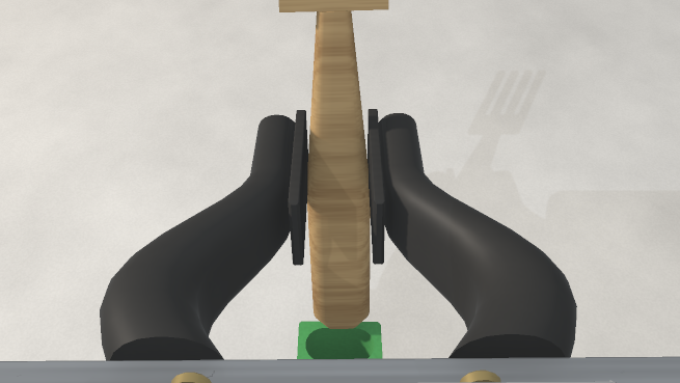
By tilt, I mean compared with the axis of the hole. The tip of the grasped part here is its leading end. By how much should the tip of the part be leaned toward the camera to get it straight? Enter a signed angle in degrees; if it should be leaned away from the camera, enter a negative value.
-4°
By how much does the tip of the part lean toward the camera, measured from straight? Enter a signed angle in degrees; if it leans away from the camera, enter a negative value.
4°
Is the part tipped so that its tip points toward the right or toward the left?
Its tip points toward the right.
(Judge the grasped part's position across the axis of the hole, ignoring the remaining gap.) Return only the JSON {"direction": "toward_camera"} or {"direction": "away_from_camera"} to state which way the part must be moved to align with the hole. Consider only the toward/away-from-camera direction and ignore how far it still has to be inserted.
{"direction": "toward_camera"}
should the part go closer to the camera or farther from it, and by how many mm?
closer to the camera, 5.7 mm
